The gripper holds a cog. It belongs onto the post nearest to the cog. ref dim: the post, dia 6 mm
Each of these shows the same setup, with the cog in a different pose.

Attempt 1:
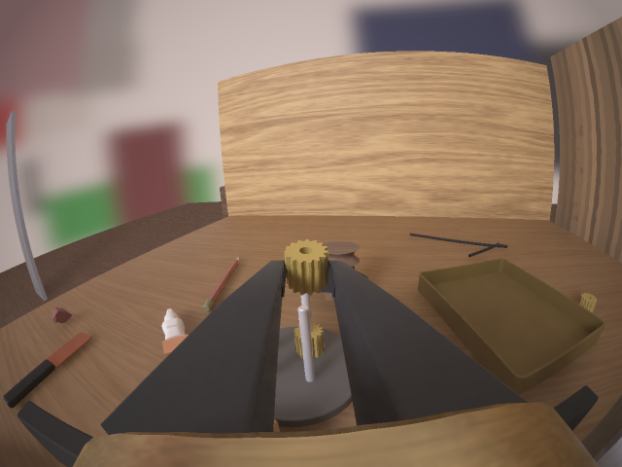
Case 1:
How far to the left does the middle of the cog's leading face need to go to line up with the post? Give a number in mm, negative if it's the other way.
+3.2
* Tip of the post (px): (303, 307)

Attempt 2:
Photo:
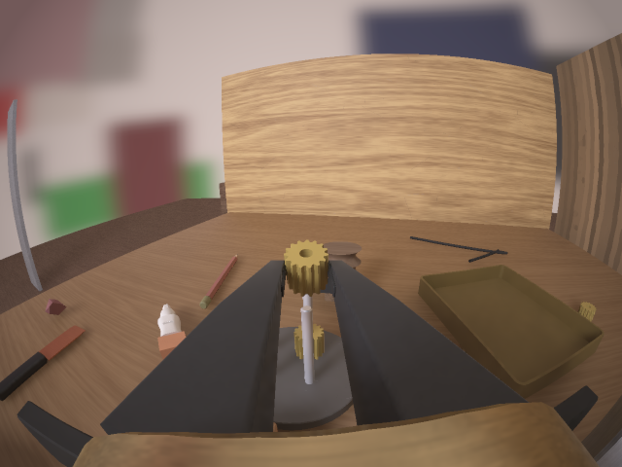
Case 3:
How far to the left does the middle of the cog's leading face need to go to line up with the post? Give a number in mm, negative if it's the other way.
+1.0
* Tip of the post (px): (306, 308)

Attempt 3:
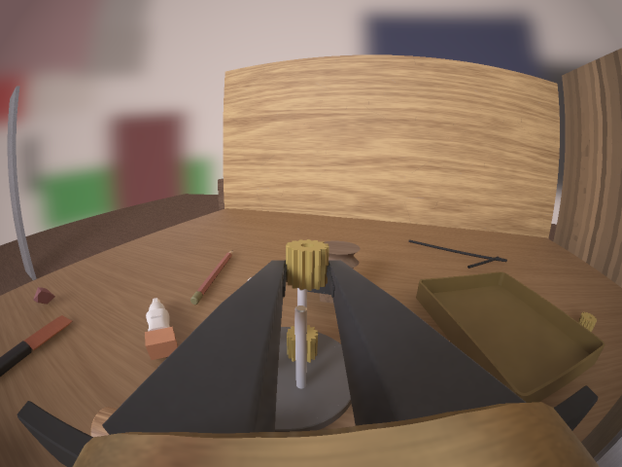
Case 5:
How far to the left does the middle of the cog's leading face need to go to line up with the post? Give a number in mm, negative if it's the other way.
+2.8
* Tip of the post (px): (300, 307)

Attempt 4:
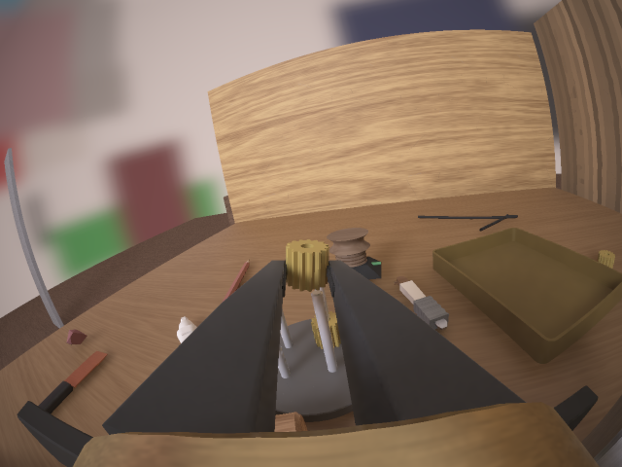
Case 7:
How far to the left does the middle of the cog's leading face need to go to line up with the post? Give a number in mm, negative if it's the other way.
-3.6
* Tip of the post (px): (316, 292)

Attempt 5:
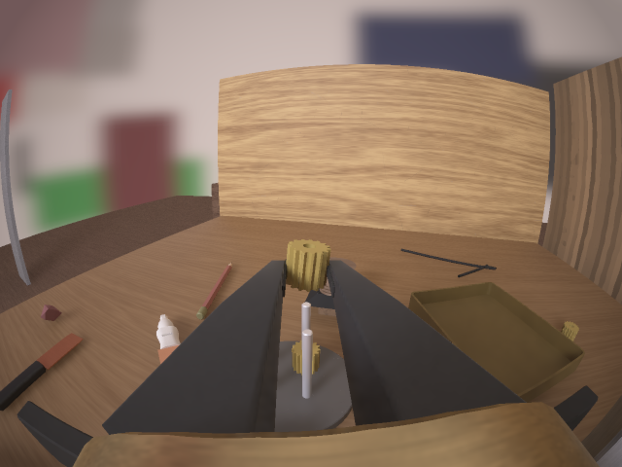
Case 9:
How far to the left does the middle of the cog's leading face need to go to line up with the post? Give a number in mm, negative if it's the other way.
-1.4
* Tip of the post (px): (307, 331)

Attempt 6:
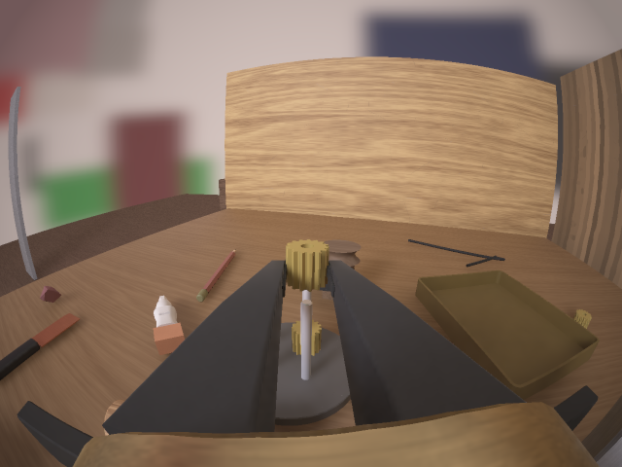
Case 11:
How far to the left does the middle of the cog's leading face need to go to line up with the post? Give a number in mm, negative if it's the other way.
0.0
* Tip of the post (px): (306, 301)

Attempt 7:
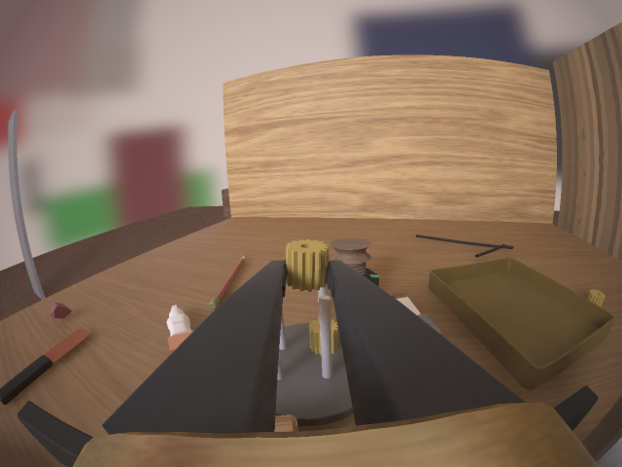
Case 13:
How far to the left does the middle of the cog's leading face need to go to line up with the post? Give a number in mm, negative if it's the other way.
-8.5
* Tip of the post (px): (324, 297)
